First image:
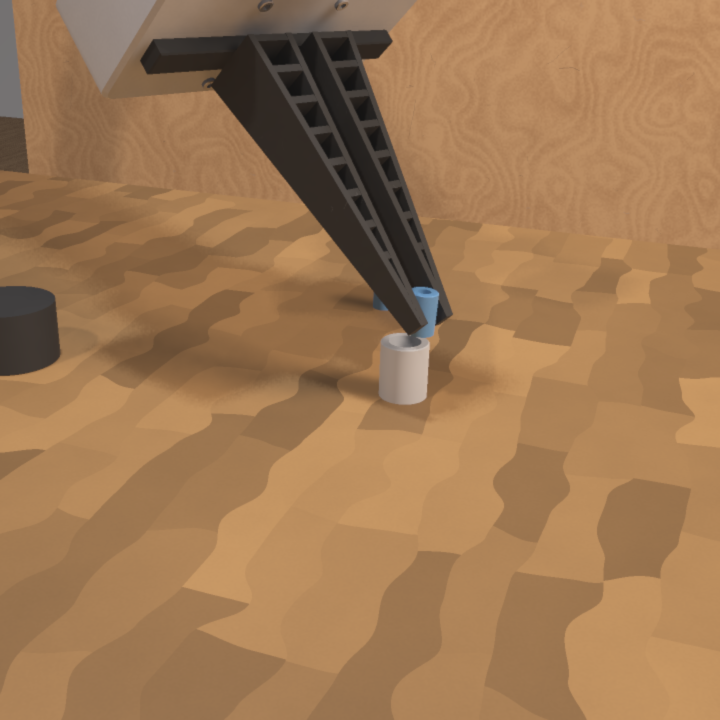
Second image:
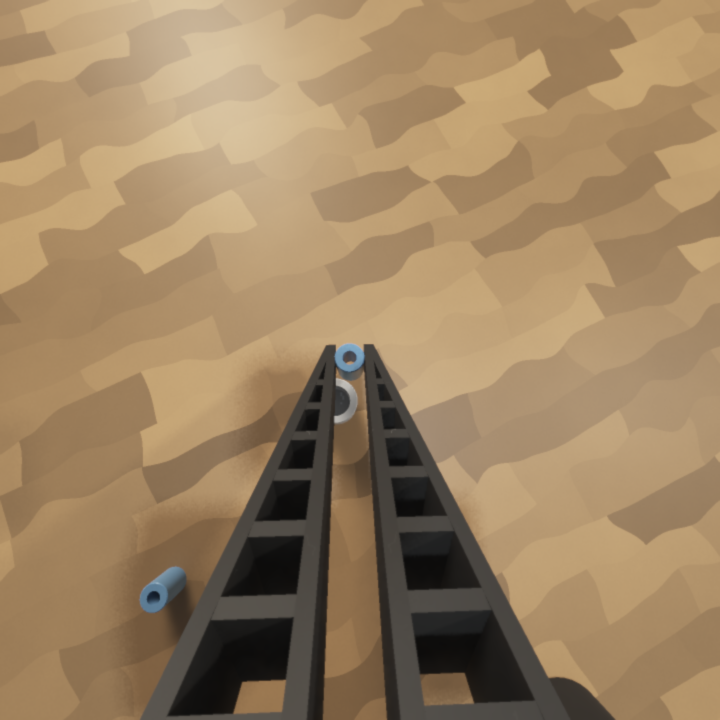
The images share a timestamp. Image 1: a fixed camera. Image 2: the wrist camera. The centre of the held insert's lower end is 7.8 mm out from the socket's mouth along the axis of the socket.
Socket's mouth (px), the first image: (405, 341)
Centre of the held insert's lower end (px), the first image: (419, 332)
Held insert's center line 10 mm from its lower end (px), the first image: (423, 303)
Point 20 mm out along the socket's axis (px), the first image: (407, 285)
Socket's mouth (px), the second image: (335, 400)
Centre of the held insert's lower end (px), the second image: (350, 367)
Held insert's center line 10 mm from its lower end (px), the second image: (349, 360)
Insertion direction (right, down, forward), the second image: [-0.04, 0.20, 0.98]
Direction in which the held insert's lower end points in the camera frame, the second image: [0.00, 0.25, 0.97]
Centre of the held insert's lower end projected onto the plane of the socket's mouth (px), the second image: (350, 371)
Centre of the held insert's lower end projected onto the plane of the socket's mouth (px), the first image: (418, 354)
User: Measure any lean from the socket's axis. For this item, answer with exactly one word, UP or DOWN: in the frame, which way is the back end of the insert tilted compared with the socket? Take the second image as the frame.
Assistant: UP
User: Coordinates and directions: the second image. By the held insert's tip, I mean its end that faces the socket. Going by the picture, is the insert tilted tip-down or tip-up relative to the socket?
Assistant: tip-down
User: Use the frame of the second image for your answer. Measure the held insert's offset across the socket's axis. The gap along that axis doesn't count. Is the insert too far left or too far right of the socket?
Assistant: right
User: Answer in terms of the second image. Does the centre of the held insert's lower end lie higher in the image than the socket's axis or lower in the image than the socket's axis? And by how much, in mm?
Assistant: Higher, 11 mm
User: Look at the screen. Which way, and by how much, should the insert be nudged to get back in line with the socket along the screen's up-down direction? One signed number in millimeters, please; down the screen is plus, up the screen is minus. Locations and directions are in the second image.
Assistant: +11 mm
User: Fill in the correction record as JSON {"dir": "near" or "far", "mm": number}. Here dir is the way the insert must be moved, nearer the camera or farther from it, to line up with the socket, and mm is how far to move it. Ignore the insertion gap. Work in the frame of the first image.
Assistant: {"dir": "far", "mm": 11}
